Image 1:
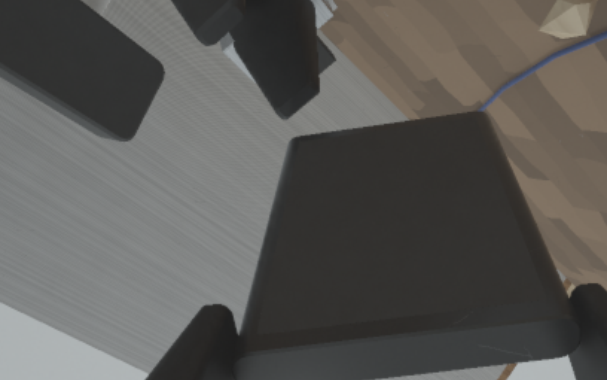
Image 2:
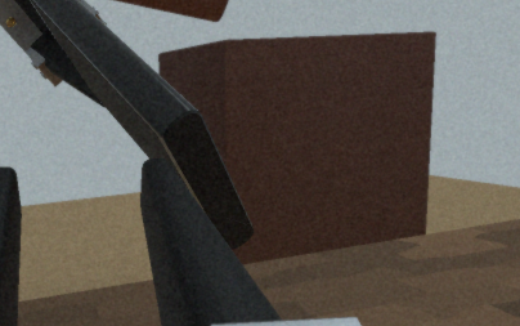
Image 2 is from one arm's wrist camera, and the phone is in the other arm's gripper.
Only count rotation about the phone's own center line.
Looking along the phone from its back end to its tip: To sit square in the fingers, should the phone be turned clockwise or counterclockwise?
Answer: Clockwise
